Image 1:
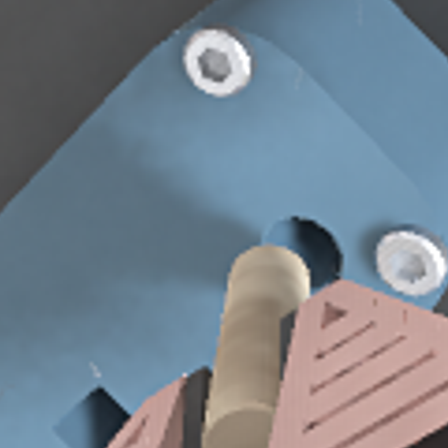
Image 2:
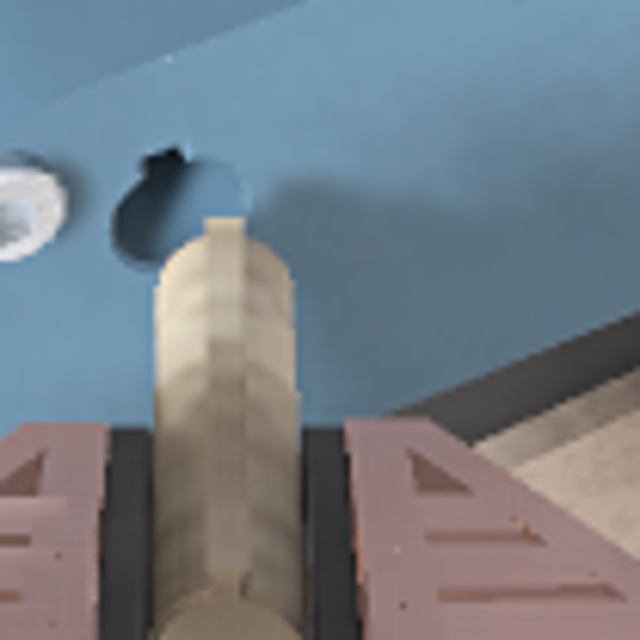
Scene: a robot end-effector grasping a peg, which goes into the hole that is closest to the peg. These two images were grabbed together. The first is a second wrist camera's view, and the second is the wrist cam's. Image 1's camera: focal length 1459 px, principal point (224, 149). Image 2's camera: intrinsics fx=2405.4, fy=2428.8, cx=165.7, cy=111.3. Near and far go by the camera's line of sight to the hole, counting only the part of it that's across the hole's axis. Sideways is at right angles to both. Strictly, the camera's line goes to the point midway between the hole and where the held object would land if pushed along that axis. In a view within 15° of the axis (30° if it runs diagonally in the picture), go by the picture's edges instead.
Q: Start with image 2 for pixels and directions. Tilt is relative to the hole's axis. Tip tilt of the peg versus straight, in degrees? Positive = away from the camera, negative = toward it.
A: +14°
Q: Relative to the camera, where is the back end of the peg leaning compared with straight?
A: Toward the camera
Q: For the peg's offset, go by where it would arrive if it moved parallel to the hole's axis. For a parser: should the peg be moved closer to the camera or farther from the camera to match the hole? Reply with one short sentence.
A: It should be moved closer to the camera.
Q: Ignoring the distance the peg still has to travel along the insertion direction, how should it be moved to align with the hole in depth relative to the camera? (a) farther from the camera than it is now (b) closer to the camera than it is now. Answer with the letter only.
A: b
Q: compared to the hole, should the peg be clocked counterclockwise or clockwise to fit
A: counterclockwise
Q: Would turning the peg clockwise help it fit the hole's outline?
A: No.
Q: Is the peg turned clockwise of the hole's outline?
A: Yes.
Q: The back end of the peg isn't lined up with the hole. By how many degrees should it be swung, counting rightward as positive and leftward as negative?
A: +15°
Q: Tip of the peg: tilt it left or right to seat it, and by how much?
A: Left by 15°
